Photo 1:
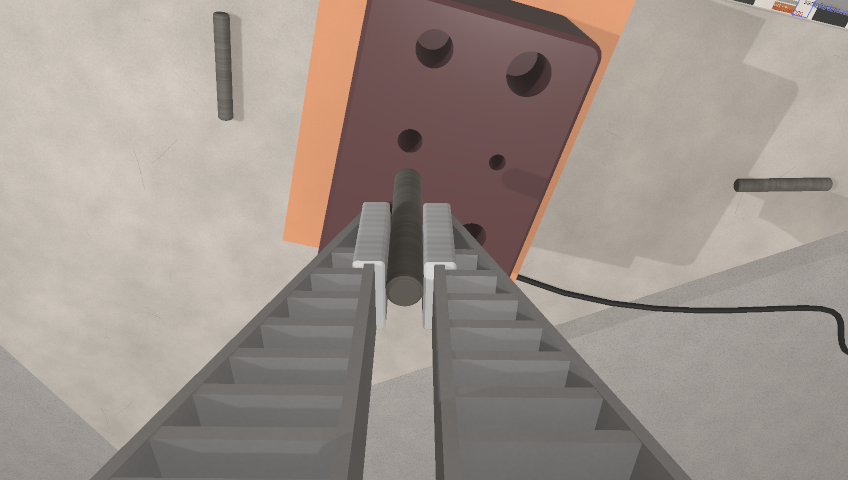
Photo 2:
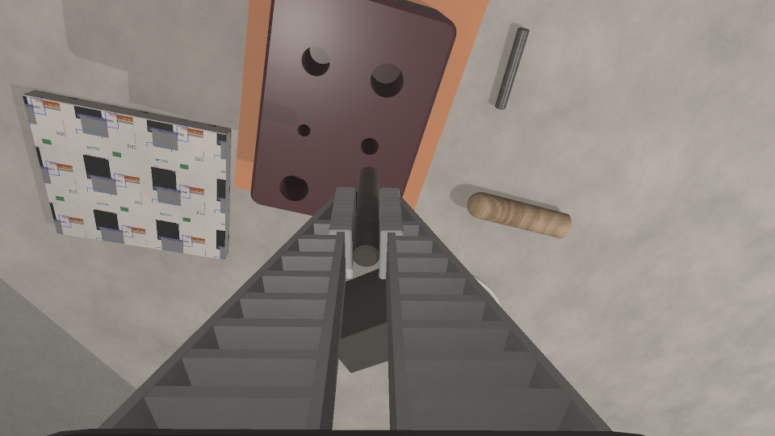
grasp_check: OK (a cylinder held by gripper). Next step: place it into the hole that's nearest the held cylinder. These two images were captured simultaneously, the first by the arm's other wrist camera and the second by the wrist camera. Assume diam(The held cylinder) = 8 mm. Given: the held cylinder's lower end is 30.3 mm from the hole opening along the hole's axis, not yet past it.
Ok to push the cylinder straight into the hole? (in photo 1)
Yes. It's lined up and straight, so guide it straight in.
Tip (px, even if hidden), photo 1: (408, 179)
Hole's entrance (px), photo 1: (410, 141)
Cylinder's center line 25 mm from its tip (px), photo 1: (406, 222)
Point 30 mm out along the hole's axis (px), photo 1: (408, 179)
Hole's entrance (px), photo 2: (369, 146)
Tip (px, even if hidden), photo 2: (368, 174)
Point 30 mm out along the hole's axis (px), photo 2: (368, 174)
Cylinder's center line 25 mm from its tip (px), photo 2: (367, 205)
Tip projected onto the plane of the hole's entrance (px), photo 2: (369, 146)
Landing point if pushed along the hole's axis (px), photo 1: (409, 141)

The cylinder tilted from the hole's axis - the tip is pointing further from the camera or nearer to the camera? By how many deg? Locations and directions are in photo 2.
0.0°
